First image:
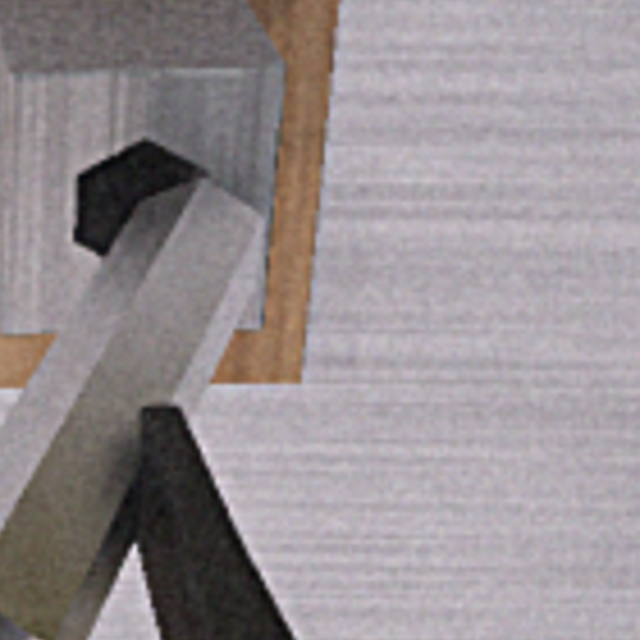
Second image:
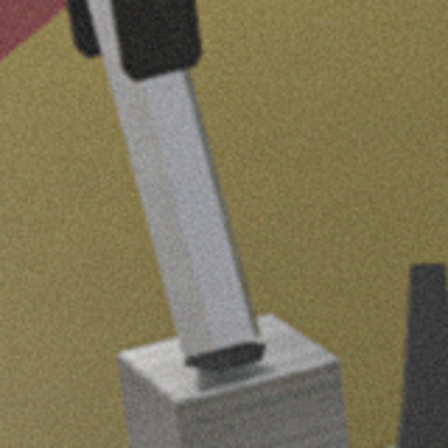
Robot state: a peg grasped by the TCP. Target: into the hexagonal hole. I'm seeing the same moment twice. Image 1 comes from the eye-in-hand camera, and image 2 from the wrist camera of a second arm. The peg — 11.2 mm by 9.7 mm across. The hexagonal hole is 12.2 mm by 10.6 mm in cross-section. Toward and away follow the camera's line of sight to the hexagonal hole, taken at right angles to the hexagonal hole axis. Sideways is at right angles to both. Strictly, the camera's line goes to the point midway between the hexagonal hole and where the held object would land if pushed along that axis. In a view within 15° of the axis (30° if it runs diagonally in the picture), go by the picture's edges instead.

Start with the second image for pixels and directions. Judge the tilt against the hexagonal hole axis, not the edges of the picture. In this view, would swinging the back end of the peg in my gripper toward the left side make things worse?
Yes
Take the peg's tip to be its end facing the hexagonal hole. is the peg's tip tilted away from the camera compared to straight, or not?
no
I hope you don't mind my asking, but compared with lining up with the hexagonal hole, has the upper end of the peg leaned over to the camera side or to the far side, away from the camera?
Far side
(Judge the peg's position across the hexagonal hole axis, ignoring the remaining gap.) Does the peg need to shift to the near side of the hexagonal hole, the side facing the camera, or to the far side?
far
